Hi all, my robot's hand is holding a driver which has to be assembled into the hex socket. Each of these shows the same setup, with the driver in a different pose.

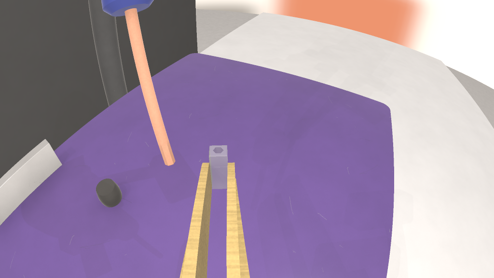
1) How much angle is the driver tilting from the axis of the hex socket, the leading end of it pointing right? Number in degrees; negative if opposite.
+8
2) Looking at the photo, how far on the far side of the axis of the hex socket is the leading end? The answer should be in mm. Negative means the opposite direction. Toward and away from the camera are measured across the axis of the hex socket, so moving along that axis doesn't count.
-7.1
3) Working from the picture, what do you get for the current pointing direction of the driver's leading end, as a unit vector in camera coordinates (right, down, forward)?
[0.16, 0.90, 0.41]

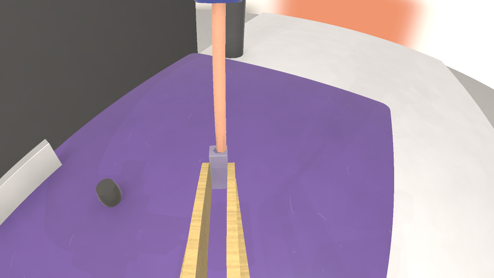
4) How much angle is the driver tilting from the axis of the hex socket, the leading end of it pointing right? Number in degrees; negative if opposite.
0
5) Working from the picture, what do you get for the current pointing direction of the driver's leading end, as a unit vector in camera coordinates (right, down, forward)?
[-0.04, 0.79, 0.62]

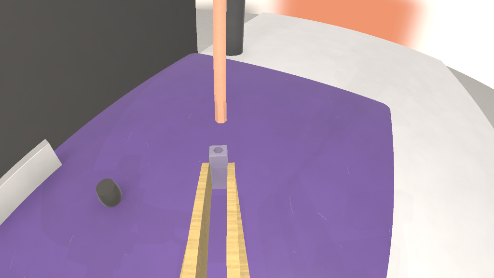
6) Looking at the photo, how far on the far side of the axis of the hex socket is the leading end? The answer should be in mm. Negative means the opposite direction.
-1.2
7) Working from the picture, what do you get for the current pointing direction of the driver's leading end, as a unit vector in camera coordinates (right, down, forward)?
[-0.03, 0.84, 0.54]

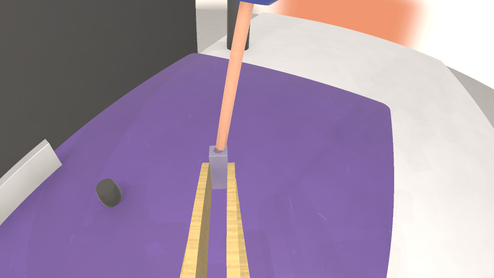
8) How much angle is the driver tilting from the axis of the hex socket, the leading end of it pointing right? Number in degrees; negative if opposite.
-9
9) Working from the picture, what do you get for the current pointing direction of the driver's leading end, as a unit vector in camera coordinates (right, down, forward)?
[-0.20, 0.76, 0.61]

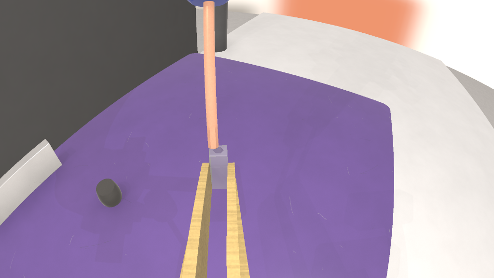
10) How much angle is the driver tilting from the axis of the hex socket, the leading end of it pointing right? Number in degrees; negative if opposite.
0
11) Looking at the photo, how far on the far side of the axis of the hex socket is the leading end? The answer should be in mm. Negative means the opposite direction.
-1.0
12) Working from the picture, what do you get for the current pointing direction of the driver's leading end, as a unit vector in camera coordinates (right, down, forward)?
[0.01, 0.96, 0.29]

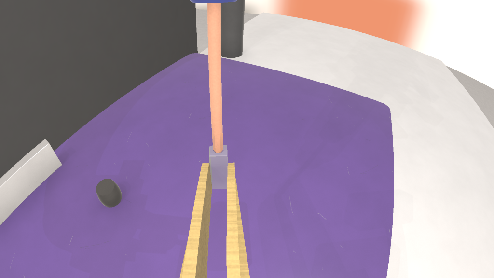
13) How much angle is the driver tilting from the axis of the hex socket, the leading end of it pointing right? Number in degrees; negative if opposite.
0
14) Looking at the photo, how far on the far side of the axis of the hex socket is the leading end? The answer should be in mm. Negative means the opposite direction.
0.0
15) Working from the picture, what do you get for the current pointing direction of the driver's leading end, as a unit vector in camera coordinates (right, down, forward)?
[-0.04, 0.79, 0.61]

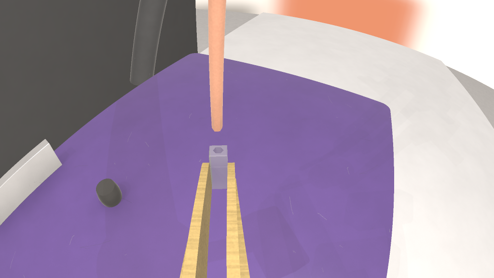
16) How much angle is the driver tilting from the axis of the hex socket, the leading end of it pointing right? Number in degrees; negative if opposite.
-1
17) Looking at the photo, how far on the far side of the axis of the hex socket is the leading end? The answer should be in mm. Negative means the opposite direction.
+1.8
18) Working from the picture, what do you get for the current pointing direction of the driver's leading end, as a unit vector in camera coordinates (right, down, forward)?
[-0.10, 0.52, 0.85]

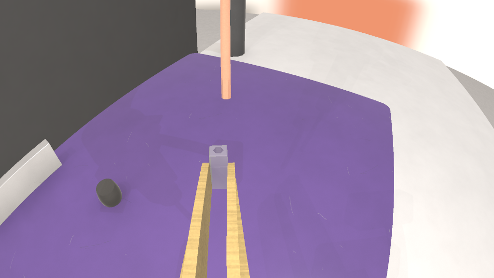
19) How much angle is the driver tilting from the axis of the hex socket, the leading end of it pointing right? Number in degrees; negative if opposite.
+1
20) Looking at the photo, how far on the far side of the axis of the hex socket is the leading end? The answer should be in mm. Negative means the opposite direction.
+23.1
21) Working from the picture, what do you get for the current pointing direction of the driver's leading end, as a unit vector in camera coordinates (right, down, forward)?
[-0.01, 0.91, 0.42]
